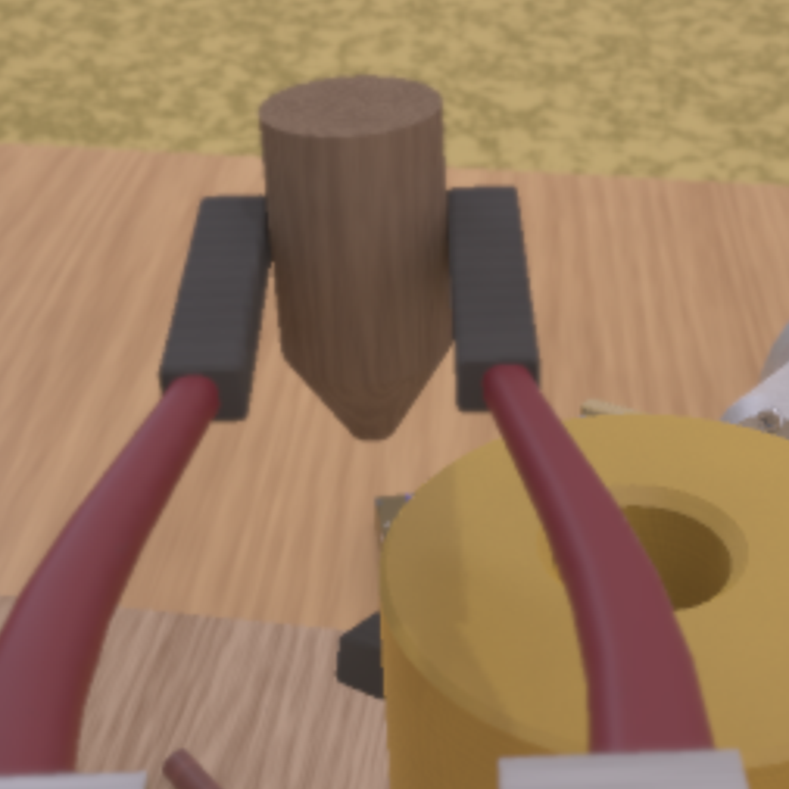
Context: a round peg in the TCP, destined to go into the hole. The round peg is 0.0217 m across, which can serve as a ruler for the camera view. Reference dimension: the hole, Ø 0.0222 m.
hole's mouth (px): [641, 544]
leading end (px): [373, 429]
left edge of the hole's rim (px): [551, 544]
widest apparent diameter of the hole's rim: 180 px
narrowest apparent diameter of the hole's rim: 108 px
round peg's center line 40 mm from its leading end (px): [352, 138]
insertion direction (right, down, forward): [0.03, 0.93, 0.37]
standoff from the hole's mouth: 10.9 mm
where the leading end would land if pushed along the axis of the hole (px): [377, 501]
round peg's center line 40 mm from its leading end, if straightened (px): [357, 138]

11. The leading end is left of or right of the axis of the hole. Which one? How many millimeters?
left, 33.5 mm

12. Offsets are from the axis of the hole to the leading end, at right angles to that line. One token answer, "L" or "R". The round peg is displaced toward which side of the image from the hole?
L

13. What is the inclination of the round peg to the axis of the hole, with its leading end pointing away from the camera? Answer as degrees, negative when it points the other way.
0

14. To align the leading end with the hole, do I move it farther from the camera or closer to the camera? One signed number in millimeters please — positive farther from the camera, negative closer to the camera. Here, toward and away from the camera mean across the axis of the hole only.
-9.6

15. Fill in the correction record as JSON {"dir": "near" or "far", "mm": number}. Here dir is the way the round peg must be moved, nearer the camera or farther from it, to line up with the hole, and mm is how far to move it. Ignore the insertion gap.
{"dir": "near", "mm": 9.6}
